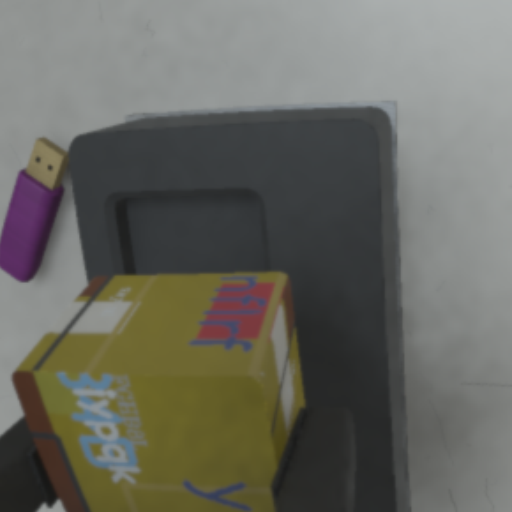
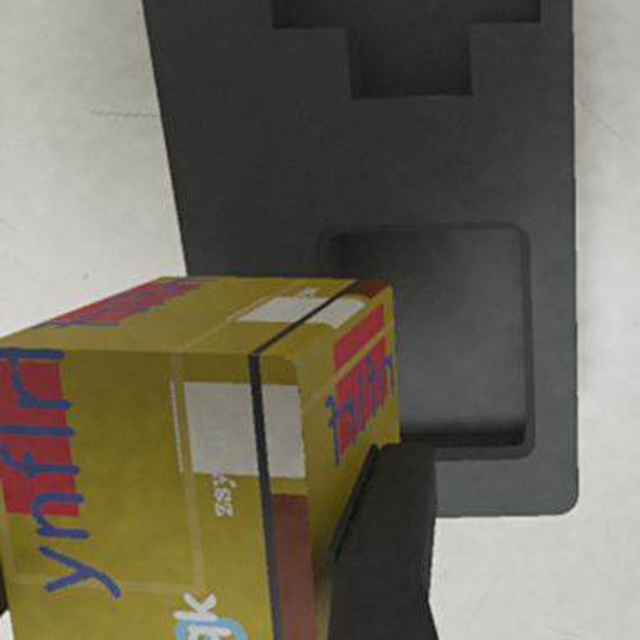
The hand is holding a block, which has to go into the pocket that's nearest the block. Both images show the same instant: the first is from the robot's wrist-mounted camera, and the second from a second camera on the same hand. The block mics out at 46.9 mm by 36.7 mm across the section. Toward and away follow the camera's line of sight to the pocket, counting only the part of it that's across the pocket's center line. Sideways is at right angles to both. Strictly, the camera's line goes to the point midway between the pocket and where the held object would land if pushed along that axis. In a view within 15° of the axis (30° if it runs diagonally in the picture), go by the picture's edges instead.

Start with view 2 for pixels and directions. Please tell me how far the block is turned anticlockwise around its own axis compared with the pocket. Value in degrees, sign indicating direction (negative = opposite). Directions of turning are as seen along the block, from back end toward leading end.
-1

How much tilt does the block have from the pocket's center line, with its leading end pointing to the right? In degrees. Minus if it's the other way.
7

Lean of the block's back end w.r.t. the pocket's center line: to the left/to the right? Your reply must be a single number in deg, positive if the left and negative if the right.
7

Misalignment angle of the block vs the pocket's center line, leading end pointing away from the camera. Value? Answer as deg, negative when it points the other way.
1

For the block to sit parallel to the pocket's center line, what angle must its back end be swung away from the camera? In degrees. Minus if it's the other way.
1
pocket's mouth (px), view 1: (191, 296)
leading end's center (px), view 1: (206, 389)
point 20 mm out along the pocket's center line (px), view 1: (158, 330)
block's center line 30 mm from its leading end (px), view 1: (166, 501)
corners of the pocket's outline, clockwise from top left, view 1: (109, 200), (255, 196), (277, 386), (141, 379)
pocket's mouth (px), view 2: (429, 348)
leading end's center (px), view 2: (282, 427)
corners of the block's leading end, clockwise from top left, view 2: (152, 275), (391, 280), (406, 572), (184, 558)
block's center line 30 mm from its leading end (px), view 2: (156, 549)
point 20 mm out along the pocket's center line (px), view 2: (412, 395)
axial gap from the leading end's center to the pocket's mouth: 37 mm
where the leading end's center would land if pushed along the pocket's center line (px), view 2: (345, 332)
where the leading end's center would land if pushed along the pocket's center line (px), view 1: (257, 311)
